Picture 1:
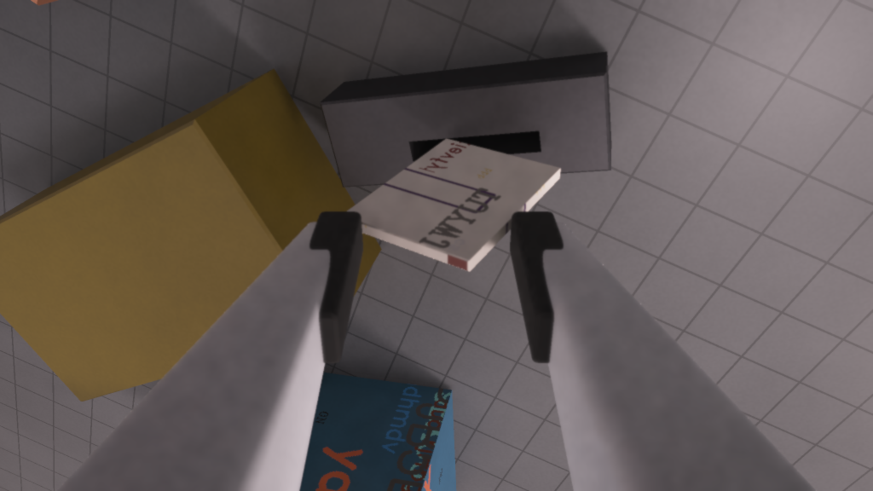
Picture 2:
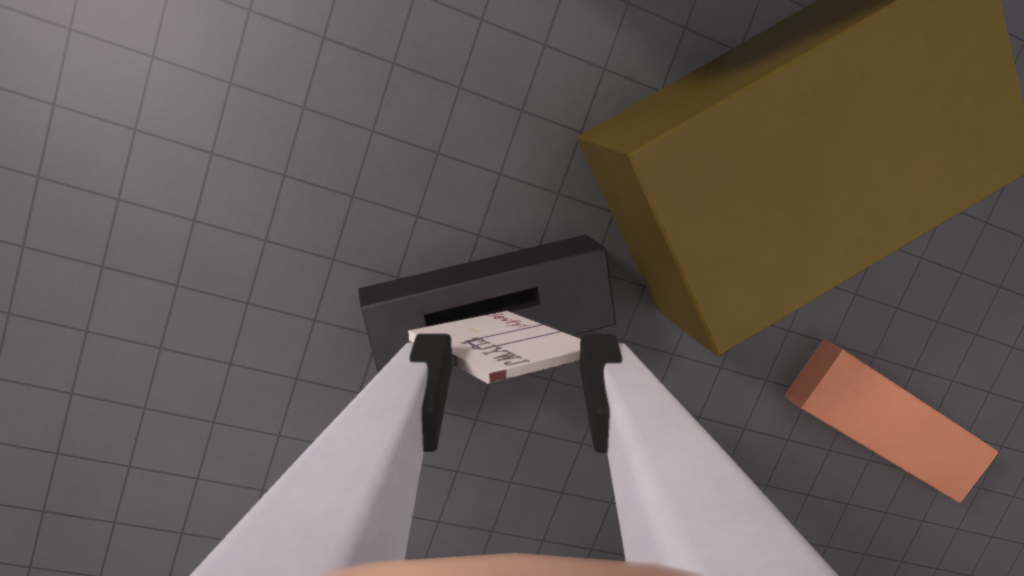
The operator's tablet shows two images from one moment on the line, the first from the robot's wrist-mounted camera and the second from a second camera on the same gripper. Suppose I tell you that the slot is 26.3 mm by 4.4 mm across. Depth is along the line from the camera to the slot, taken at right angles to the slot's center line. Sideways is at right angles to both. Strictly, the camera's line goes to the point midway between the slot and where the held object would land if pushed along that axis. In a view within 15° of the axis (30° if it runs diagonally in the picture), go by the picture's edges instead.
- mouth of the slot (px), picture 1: [473, 146]
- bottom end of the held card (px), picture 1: [501, 157]
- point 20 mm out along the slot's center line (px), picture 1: [452, 191]
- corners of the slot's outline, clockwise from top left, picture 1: [408, 141], [539, 130], [541, 152], [412, 161]
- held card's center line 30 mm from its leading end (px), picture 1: [409, 236]
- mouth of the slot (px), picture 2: [483, 309]
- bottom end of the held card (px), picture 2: [459, 324]
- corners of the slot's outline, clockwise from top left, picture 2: [423, 314], [537, 286], [540, 304], [427, 332]
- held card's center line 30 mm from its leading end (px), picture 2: [539, 361]
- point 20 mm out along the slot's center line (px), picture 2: [502, 341]
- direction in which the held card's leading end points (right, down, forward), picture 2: [-0.54, -0.18, 0.82]
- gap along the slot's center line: 6.0 mm
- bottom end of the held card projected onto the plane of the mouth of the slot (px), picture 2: [455, 315]
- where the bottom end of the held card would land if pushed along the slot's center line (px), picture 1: [505, 144]
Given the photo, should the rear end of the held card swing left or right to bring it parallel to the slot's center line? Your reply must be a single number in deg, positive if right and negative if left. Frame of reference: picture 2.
-20
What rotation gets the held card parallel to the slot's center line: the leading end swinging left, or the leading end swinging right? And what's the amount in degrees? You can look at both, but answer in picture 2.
right, 20 degrees
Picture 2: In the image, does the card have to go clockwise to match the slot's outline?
No.
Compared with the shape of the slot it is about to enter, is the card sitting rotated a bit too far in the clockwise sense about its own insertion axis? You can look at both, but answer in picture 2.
Yes
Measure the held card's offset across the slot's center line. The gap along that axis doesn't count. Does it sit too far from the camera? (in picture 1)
No.
